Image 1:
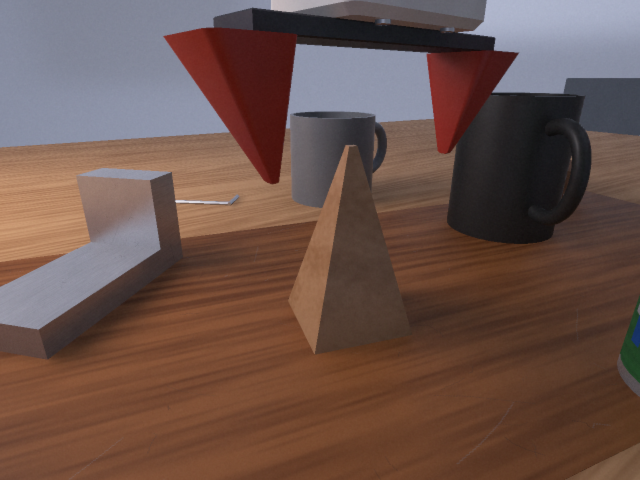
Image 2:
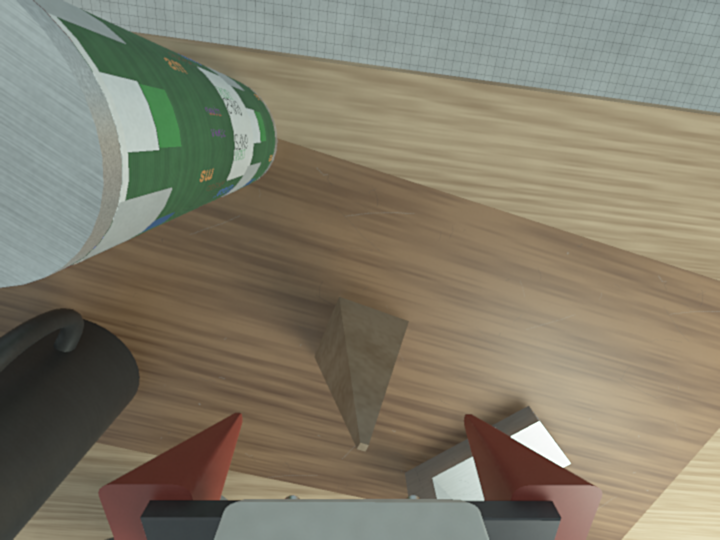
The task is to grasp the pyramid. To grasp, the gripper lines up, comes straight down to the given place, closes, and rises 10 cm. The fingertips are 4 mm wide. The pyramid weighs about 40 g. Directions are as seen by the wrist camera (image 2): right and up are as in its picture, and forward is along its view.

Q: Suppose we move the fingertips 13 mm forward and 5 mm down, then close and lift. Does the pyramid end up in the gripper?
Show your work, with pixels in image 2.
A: Open fingertips: (250, 416) and (455, 417)
Their height above the table: 66 mm
Way in: clear.
The fingers overlap it by 17 mm from their tips.
Width at the pads: 14 mm
Once gripped, the pads press on it about 15° from head-on.
Weight: about 40 g
Center of mass: (361, 360), 1 mm horizontally from the middle of where it's gripped
The pads can hold that.
Answer: Yes
